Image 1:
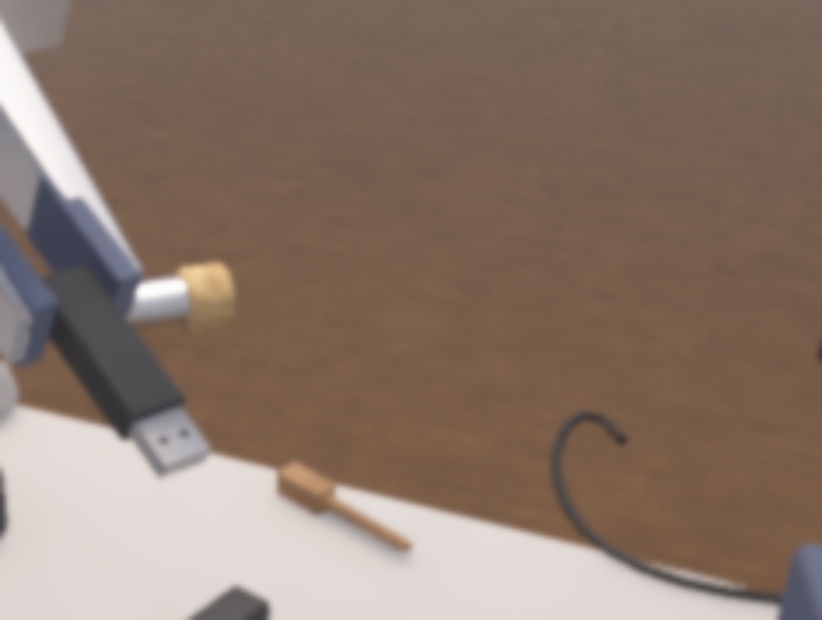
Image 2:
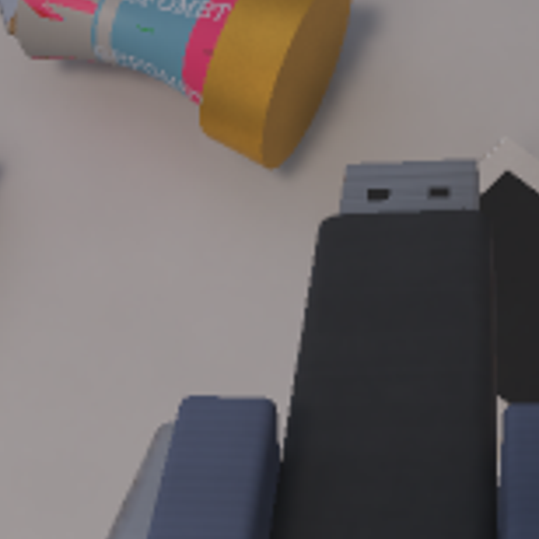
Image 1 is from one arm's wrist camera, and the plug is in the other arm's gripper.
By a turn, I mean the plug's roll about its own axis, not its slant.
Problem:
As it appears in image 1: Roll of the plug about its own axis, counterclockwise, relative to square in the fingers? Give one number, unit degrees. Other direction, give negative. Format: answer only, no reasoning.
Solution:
-5
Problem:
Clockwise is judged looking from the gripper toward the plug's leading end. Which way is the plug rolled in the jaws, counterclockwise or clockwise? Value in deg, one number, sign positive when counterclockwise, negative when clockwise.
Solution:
5
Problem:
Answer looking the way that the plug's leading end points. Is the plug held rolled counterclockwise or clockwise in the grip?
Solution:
Counterclockwise
